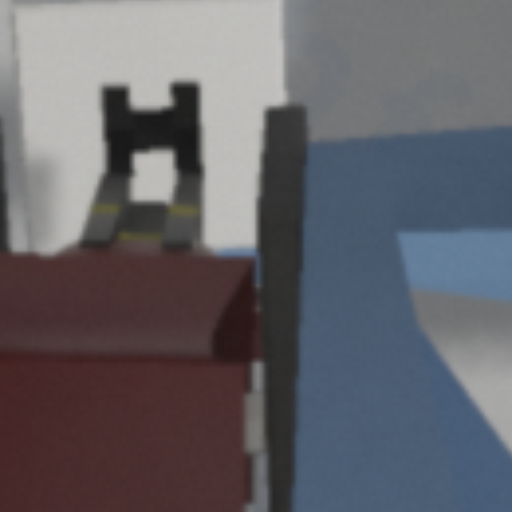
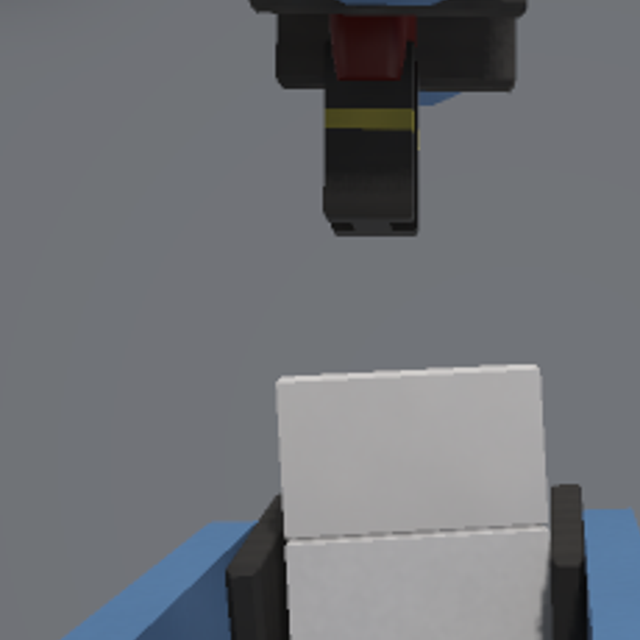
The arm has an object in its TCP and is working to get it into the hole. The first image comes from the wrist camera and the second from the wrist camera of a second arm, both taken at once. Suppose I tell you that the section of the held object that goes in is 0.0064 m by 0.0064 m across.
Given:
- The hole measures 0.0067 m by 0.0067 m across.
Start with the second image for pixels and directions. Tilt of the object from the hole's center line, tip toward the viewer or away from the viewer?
Toward
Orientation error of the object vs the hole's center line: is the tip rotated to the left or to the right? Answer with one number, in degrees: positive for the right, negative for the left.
-3.6
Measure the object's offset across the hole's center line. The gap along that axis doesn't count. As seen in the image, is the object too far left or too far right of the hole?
Too far left
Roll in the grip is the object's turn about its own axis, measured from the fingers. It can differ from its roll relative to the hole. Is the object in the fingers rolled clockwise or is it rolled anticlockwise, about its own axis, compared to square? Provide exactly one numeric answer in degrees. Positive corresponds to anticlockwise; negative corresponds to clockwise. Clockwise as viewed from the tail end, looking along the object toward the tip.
-2.8
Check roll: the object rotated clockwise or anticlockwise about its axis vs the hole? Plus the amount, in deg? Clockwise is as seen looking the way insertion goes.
2.8 degrees clockwise
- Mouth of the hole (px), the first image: (152, 130)
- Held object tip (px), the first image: (153, 222)
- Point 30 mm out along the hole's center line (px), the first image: (149, 312)
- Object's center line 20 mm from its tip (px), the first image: (125, 340)
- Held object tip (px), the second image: (372, 227)
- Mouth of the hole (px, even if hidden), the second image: (410, 376)
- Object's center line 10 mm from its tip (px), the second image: (373, 94)
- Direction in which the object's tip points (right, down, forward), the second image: [0.00, 1.00, -0.06]
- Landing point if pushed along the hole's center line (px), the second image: (380, 378)
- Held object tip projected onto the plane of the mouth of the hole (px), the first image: (154, 161)
